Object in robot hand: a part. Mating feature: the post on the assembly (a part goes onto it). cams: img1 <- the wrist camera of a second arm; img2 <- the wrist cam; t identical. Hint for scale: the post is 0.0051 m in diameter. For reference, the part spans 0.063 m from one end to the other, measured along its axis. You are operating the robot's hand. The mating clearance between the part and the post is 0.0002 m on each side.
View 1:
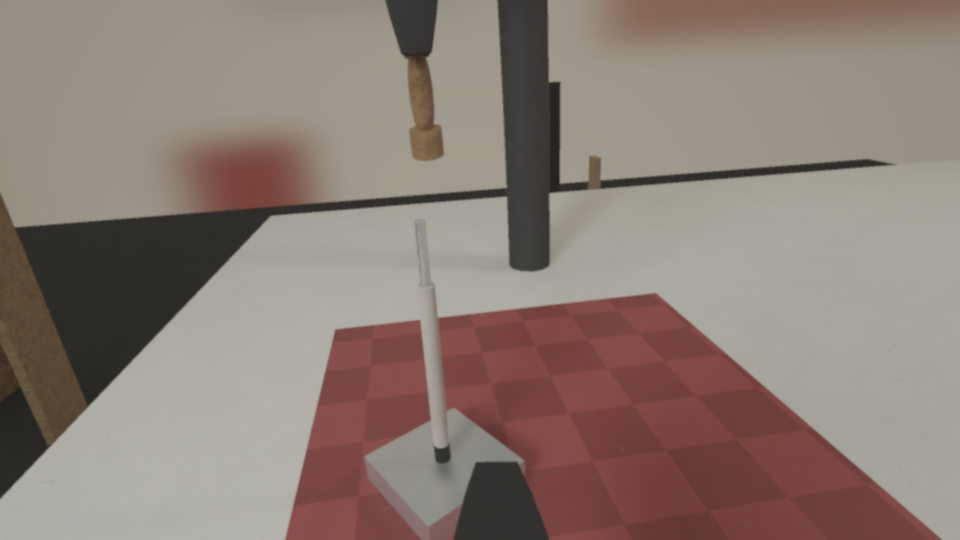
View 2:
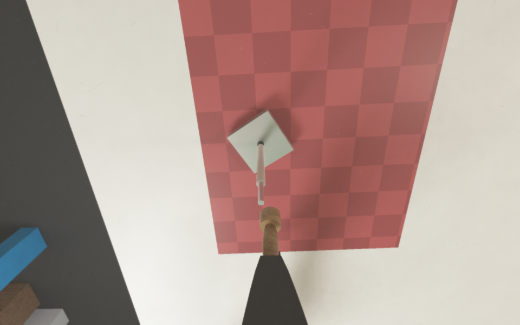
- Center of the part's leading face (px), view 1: [428, 155]
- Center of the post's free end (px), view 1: [419, 220]
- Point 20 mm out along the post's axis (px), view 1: [415, 175]
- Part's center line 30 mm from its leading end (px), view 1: [420, 85]
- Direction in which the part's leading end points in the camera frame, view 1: [0.06, 0.84, 0.53]
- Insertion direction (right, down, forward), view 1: [0.05, 0.93, 0.37]
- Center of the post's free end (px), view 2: [261, 203]
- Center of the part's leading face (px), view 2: [270, 213]
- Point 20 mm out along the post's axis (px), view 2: [261, 218]
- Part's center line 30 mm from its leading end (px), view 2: [270, 250]
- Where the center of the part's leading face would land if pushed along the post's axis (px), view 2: [268, 193]
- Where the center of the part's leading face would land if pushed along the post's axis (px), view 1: [433, 213]
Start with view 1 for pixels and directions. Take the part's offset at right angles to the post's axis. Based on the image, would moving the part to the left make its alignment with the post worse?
No
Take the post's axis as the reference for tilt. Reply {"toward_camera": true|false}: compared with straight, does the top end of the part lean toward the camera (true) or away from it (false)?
{"toward_camera": true}
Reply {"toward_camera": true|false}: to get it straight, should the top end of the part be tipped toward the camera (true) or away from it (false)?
{"toward_camera": false}
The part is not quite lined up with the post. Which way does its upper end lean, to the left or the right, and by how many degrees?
To the left, 2°
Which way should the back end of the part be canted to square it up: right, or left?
It should be canted right.
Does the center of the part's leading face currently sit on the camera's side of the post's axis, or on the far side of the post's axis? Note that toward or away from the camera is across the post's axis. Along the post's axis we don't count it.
Far side
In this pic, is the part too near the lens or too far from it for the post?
Too far
